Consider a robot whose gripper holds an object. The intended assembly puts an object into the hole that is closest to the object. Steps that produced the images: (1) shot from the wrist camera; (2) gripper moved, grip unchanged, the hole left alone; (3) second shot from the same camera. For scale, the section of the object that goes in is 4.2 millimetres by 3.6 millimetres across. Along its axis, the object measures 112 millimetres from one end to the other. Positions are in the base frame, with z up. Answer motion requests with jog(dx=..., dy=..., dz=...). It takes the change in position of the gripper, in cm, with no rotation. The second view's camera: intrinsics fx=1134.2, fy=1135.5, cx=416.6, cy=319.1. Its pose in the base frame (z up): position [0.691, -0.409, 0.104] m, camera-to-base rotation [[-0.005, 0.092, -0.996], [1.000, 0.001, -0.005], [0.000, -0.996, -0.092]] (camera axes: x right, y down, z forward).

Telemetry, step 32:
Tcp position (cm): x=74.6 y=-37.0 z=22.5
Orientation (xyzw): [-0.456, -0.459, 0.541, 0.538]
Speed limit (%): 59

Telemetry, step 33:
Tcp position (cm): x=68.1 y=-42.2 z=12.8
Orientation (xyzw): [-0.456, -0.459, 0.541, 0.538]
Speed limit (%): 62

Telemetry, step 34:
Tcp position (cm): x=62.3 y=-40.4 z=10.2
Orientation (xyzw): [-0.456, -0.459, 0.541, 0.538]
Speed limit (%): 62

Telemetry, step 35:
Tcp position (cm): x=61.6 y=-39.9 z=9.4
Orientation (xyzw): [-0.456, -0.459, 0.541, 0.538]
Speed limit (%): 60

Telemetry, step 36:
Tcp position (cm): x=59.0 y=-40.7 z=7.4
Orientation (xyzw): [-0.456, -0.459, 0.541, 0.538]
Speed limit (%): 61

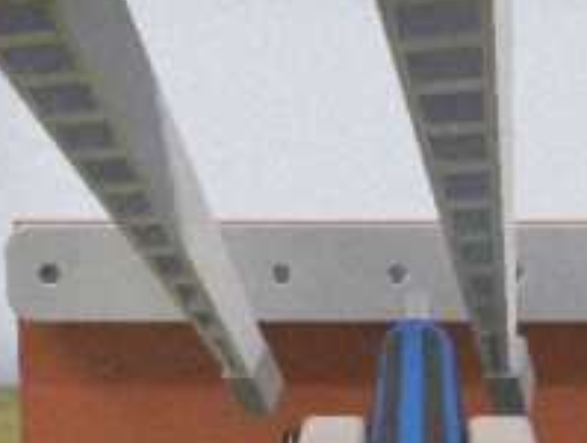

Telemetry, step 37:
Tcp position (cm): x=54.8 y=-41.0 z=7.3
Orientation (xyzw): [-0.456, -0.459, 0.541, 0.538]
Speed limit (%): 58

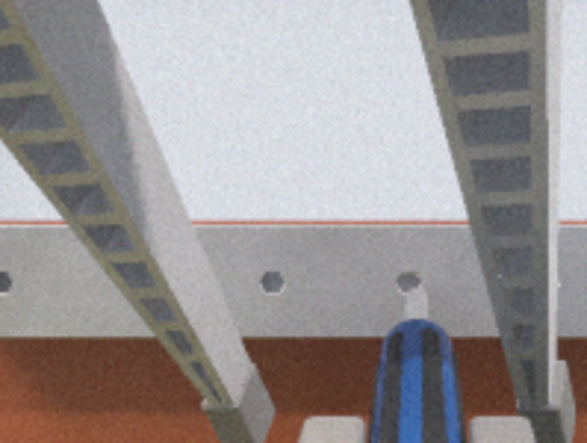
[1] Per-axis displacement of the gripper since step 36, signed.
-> x=-4.2 y=-0.3 z=-0.1
